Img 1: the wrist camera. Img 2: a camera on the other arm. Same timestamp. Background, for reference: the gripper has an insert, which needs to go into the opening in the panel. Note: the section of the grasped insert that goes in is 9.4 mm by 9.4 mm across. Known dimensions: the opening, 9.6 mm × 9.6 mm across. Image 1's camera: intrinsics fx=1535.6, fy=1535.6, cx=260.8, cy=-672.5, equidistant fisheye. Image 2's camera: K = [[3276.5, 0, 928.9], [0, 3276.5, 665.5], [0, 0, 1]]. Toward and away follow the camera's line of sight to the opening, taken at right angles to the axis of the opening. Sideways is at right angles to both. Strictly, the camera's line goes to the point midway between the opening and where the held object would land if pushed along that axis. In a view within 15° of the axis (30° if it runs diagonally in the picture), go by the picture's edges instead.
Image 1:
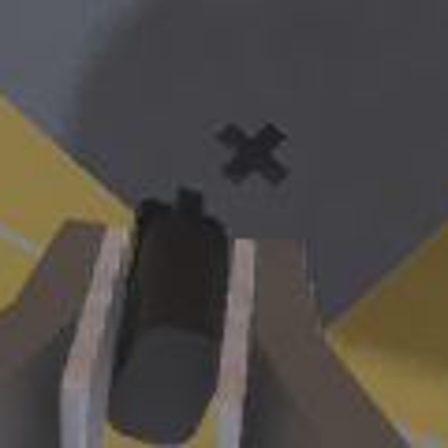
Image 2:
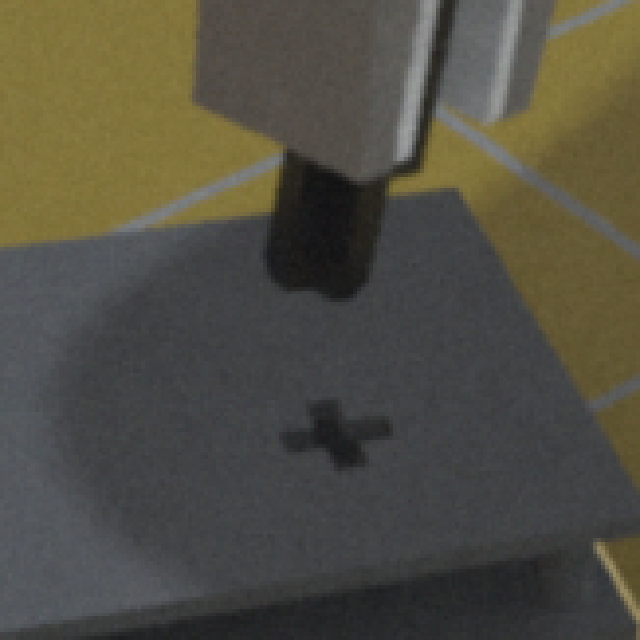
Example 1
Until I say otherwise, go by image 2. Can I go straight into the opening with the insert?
No. Swing the insert's tail end 9° left and 11° toward the camera, pivoting on its tip. Roll it 20° clockwise, as seen from its tail end. Move the insert 2.1 mm right and 3.4 mm away from the camera. Then slide it straight in.

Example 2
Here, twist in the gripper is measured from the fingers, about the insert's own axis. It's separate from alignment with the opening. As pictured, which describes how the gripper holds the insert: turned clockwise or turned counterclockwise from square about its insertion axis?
It's held turned clockwise from square.

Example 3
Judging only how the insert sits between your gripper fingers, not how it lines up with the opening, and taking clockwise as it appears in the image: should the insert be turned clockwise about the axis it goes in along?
No
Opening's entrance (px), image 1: (253, 155)
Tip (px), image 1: (178, 215)
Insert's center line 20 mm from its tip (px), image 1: (172, 308)
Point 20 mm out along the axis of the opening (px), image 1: (210, 226)
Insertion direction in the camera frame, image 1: [0.22, 0.11, 0.97]
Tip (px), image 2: (314, 281)
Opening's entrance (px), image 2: (336, 434)
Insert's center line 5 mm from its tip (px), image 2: (325, 226)
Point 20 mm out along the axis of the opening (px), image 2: (341, 242)
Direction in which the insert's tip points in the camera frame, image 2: [-0.27, 0.84, 0.47]
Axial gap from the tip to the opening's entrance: 18.4 mm
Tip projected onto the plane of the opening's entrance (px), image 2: (310, 457)
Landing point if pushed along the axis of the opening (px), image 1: (220, 151)
